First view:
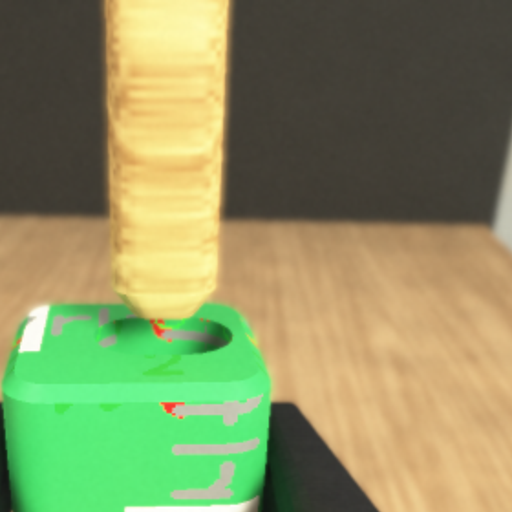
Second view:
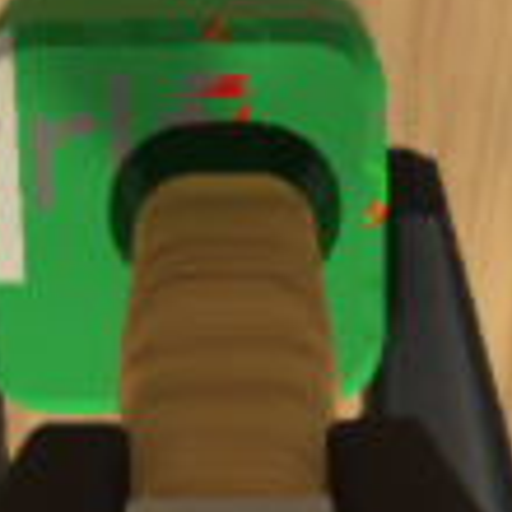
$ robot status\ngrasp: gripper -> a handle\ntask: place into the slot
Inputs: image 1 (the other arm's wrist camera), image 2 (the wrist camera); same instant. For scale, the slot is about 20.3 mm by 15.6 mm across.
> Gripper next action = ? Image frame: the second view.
It's lined up and straight, so push it straight in.
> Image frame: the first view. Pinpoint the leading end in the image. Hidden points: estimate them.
(163, 312)
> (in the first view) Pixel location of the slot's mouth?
(163, 334)
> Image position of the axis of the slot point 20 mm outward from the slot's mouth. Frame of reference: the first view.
(164, 194)
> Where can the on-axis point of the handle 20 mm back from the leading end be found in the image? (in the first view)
(165, 168)
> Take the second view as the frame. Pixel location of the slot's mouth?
(225, 211)
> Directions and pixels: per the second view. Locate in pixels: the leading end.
(225, 222)
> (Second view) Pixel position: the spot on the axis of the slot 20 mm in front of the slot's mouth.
(225, 277)
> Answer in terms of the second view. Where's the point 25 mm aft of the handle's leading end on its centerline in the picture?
(226, 310)
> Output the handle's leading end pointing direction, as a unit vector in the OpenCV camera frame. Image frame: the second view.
[-0.01, -0.40, 0.91]
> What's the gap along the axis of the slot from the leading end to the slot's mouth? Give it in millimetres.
3.5 mm
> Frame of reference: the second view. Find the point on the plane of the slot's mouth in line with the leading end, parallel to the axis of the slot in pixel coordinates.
(225, 211)
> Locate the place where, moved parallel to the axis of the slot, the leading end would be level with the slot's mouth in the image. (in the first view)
(163, 334)
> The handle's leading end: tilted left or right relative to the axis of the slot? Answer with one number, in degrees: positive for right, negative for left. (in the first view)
0
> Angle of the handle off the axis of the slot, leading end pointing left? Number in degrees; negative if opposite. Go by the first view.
0
